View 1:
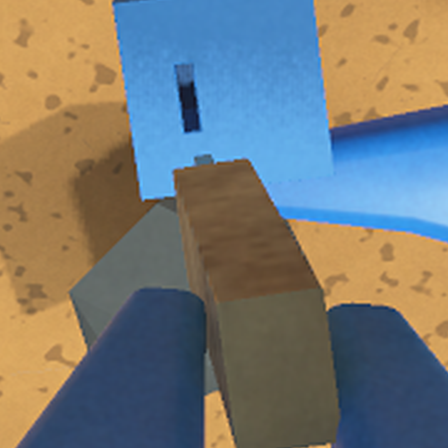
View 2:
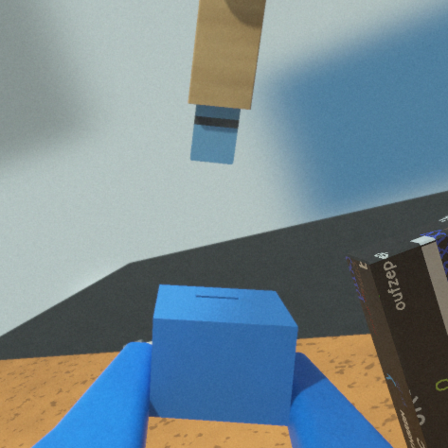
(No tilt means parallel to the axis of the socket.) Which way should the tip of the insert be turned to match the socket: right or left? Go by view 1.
Right
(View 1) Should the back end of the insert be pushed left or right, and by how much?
Left, 4°
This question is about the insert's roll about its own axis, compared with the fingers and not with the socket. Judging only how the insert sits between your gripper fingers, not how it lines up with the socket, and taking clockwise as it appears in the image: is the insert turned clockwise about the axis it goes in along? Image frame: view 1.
No
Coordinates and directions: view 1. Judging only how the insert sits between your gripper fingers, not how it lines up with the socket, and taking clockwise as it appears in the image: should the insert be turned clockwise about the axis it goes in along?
Yes
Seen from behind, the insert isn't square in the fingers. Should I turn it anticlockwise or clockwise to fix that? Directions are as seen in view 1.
clockwise
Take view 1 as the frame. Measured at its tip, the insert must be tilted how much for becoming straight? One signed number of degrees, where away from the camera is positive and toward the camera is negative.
-4°
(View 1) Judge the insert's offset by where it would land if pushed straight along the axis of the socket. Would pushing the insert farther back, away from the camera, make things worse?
Yes
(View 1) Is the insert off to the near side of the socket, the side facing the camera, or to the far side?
far
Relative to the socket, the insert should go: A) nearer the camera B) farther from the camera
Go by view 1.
A
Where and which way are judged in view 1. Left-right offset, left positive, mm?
-1 mm
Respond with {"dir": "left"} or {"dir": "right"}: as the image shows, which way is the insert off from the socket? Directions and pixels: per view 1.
{"dir": "right"}
